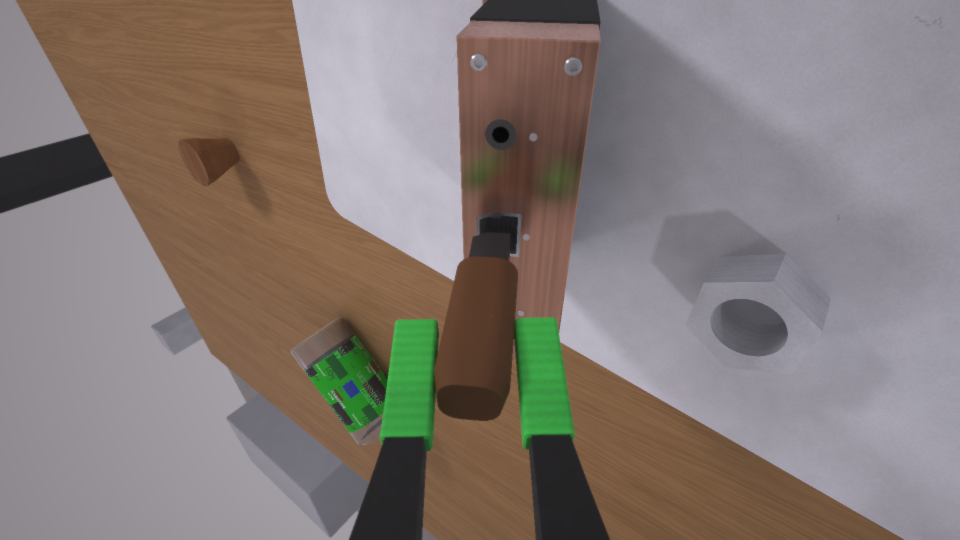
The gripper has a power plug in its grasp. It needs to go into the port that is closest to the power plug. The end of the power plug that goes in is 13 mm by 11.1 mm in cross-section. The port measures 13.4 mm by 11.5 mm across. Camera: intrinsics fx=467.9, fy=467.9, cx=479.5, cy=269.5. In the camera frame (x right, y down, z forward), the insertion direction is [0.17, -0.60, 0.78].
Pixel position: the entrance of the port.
[498, 234]

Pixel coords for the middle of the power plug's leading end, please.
[491, 249]

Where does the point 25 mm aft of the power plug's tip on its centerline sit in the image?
[482, 309]

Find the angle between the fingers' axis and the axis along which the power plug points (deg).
9

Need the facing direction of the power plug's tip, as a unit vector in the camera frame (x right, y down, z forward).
[0.11, -0.66, 0.75]

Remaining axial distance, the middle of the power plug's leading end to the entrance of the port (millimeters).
4 mm

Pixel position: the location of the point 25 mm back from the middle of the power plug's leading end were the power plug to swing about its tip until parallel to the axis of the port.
[477, 304]

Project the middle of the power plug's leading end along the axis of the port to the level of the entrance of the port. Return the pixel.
[493, 241]

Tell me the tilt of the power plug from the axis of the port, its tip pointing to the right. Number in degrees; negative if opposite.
-4

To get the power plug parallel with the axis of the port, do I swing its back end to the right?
no

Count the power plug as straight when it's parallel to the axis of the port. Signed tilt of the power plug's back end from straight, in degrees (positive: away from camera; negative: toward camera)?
+3°

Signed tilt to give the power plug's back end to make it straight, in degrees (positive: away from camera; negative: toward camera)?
-3°

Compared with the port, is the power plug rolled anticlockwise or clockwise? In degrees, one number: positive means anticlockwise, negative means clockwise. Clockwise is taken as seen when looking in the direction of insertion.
0

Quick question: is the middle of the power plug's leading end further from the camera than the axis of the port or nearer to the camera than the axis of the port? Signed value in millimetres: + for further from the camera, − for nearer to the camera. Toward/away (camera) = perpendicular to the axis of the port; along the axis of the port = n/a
+3

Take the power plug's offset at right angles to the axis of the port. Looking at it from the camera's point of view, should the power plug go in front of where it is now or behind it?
front
